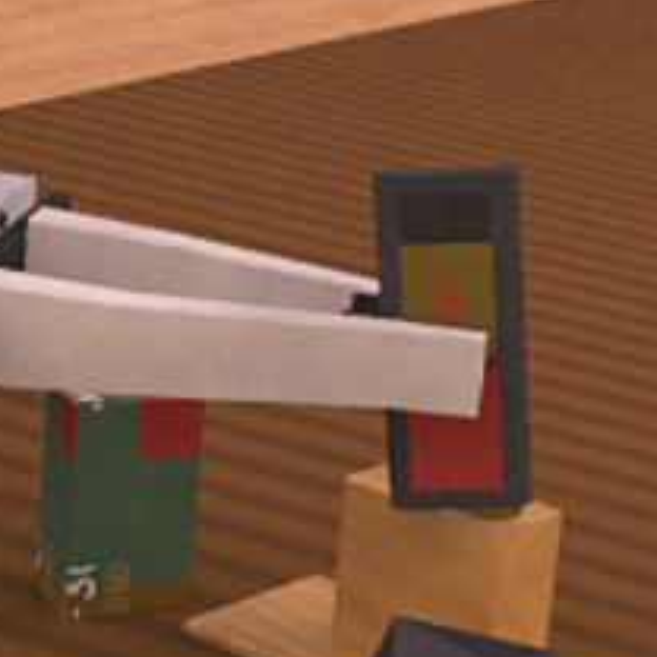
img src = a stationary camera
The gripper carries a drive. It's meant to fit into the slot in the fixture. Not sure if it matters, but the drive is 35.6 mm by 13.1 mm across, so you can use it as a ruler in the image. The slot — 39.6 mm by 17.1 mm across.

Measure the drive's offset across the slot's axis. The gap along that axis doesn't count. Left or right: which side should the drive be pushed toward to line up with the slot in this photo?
left
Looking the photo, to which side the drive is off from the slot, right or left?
Right
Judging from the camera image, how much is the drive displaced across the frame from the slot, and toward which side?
2 mm toward the right
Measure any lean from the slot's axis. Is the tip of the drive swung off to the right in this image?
Yes.
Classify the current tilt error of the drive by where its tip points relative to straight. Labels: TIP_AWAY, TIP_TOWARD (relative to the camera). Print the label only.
TIP_TOWARD
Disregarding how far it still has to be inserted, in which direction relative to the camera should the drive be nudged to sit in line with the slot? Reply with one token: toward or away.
away
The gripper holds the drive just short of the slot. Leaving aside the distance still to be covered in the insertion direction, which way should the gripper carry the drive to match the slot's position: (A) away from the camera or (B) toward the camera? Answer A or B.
A
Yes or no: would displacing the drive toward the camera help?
No
